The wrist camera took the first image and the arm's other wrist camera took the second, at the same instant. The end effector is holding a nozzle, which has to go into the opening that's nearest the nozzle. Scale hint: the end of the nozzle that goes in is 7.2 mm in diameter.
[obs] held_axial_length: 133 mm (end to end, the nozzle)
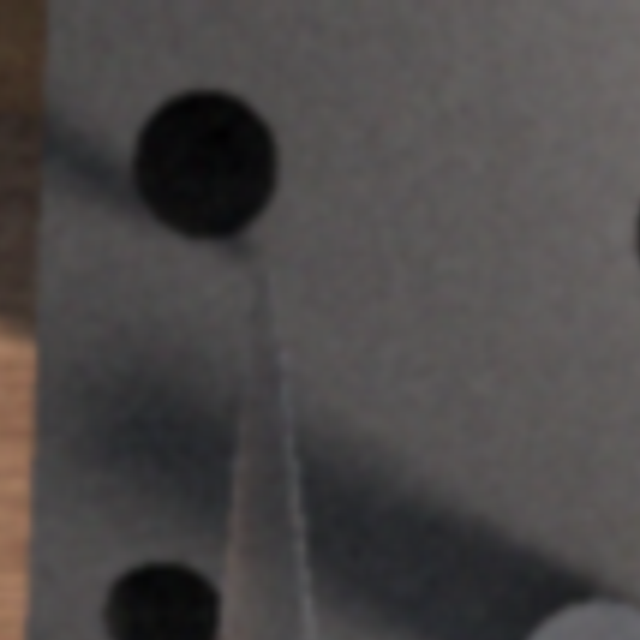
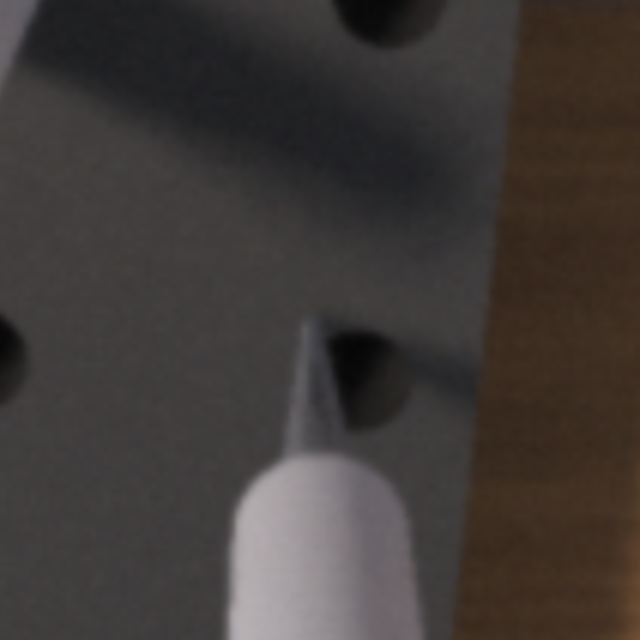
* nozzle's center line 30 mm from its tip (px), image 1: [266, 515]
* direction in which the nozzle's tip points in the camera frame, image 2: [0.00, -0.43, 0.90]
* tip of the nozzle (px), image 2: [311, 323]
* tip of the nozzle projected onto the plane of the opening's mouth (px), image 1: [264, 262]
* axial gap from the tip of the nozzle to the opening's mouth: 2 mm
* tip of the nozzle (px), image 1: [264, 279]
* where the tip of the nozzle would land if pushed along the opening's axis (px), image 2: [310, 315]
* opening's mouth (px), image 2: [357, 381]
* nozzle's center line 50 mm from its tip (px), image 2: [319, 514]
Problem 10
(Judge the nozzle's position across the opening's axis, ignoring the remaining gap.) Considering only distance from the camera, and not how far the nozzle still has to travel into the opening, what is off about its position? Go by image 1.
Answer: It is too far from the camera
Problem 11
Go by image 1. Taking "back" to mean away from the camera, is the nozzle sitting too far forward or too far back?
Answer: too far back
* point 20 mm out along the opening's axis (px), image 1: [201, 306]
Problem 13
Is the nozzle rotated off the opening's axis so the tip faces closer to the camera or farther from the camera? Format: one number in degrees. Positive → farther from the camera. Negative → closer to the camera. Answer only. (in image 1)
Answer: -2
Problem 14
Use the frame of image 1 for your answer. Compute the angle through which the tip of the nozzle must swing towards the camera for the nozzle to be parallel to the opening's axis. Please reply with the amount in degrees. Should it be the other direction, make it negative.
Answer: -2
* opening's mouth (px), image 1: [206, 166]
